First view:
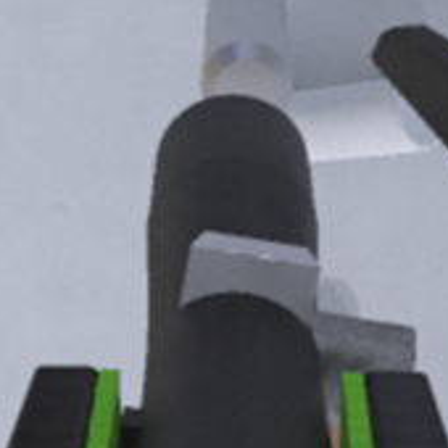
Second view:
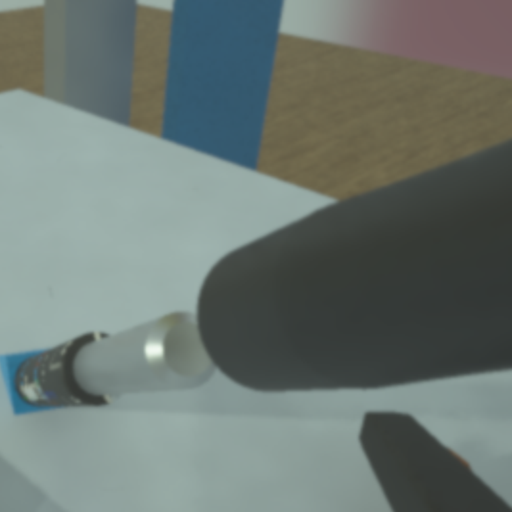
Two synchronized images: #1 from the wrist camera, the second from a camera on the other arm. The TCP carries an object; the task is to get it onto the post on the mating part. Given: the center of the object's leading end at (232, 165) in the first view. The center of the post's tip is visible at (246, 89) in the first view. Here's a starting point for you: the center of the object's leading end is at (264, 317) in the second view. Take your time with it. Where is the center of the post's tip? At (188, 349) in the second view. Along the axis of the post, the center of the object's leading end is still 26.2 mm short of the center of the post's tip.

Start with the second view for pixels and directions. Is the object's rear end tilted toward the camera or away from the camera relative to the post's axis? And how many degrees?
away, 1 degree
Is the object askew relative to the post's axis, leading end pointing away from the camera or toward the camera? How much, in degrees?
toward, 1 degree
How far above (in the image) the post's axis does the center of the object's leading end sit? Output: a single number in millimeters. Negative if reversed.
2
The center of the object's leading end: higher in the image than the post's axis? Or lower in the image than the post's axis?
higher
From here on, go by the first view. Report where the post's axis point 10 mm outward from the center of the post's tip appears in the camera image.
(246, 117)
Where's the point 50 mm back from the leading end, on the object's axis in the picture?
(232, 392)
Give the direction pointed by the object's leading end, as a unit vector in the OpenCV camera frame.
[0.01, -0.34, 0.94]
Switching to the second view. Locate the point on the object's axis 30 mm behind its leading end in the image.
(442, 273)
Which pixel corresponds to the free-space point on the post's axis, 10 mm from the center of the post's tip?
(213, 343)
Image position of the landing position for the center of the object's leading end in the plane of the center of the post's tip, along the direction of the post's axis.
(187, 337)
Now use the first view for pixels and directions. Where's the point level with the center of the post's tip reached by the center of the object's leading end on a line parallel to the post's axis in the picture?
(233, 86)
